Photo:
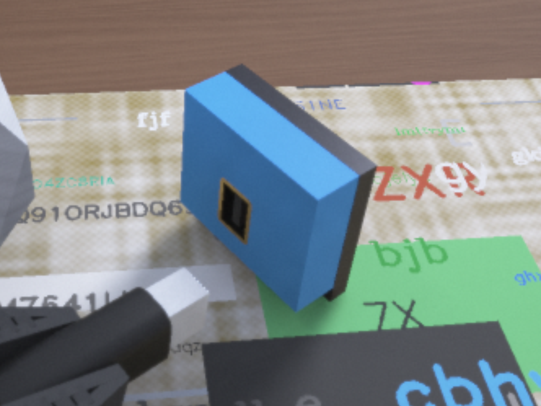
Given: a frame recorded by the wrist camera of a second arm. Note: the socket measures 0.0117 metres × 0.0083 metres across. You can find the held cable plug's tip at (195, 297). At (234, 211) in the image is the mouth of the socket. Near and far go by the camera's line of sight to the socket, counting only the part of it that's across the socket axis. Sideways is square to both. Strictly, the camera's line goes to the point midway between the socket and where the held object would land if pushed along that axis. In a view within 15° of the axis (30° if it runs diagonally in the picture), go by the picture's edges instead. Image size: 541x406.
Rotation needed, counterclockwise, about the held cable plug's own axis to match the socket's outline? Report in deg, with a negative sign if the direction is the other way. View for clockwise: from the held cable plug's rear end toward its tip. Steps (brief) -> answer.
Across its tip, its midline runs from (182, 284) to (207, 310)
Matched to the socket, that would run from (182, 284) to (207, 309)
So it's rolled about 2° clockwise
Answer: 2

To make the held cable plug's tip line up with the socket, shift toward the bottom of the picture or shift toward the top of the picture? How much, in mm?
up, 11.3 mm

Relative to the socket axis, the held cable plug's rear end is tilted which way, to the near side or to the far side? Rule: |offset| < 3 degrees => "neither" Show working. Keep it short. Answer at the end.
If it were straight, the held cable plug would be seen about 66° from end-on
It's seen about 64° from end-on
Its rear end leans 66 - 64 = 2° to the near side, so its tip points to the far side
Answer: neither

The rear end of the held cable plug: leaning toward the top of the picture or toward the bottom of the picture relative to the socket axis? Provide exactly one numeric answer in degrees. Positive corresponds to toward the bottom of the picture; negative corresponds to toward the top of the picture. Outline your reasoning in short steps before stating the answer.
Tip at (195, 297)
30 mm back along its center line: (64, 375)
If it were straight, that would be at (63, 377)
The difference has a component of 0.9 px toward the top of the picture
At about 5.65 px/mm, that's 0.9 / 5.65 = 0.2 mm
Its rear end leans asin(0.2 / 30) = 0° that way
Answer: 0

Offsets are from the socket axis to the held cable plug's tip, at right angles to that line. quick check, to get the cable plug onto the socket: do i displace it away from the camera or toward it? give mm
away from the camera, 7.9 mm

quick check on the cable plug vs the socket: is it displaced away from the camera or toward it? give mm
toward the camera, 7.9 mm

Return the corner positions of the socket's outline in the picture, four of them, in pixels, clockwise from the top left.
(223, 181), (248, 203), (244, 240), (220, 218)

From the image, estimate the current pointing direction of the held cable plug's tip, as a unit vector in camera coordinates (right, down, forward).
[0.76, -0.37, 0.54]

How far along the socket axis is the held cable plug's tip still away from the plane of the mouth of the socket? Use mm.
21.8 mm

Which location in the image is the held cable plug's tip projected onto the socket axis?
(153, 256)

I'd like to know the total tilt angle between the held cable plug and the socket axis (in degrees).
2 degrees
